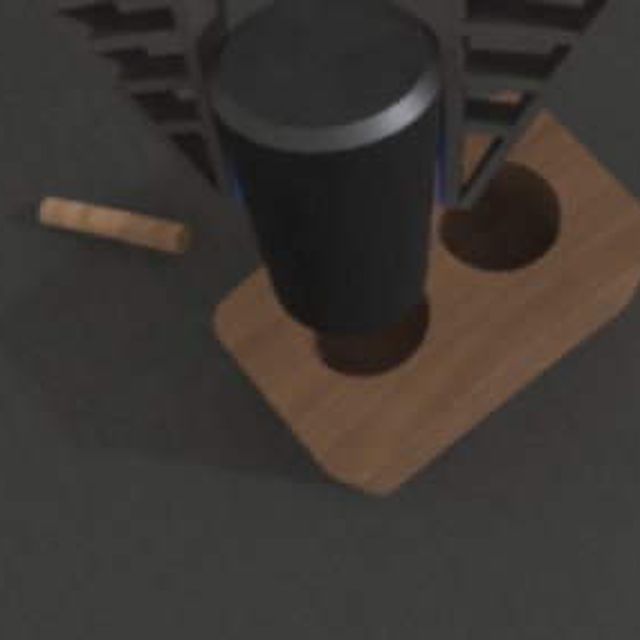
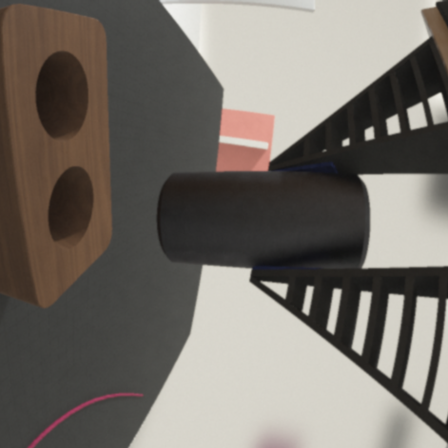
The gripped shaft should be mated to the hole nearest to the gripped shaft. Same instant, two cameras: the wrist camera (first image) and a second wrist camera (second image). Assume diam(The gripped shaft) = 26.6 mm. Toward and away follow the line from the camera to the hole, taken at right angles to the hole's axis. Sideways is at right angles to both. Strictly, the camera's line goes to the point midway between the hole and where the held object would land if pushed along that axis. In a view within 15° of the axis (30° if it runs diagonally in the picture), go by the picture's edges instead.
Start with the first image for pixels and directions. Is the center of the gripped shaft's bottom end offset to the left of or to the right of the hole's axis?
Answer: Right
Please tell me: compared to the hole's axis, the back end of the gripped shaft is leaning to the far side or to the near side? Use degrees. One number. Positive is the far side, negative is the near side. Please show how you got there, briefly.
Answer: If it were straight, the gripped shaft would be seen about 23° from end-on
It's seen about 28° from end-on
Its back end leans 28 - 23 = 5° to the far side, so its tip points to the near side
Answer: +5
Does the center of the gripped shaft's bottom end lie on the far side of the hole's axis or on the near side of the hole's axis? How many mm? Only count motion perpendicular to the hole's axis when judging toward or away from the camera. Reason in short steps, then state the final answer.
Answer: The first image: tip at (349, 271), hole at (365, 314)
The second image: tip at (171, 217), hole at (73, 207)
Let g be the gap along the axis, d the offset away from the first image's camera, and s the offset to the right in the first image
s ≈ 1.4 mm
In the first image it looks 8.0 mm out along the axis: 0.33 g + 0.94 d - 0.01 s = 8.0
In the second image it looks 28.8 mm out along the axis: 0.86 g - 0.5 d - 0.13 s = 28.8
Solving: g = 32.1 mm, d = -2.7 mm
Answer: 2.7 mm to the near side
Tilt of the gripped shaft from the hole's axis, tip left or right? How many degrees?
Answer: 9 degrees left
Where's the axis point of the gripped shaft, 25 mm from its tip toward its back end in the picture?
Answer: (339, 190)
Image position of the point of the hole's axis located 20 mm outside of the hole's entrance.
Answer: (348, 284)
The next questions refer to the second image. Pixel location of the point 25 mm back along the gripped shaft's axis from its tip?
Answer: (257, 220)
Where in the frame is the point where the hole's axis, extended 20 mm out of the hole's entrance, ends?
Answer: (129, 217)
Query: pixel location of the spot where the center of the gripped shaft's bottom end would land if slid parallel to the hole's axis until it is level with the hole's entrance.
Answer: (77, 202)
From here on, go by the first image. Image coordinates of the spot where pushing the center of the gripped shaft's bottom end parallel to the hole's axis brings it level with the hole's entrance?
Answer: (376, 322)
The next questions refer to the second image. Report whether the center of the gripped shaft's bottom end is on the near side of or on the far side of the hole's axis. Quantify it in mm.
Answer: 2.4 mm to the far side
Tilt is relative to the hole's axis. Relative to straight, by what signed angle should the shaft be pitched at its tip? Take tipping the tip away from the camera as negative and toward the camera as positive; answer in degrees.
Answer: +6°
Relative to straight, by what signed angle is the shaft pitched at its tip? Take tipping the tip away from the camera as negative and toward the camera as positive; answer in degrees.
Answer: -6°
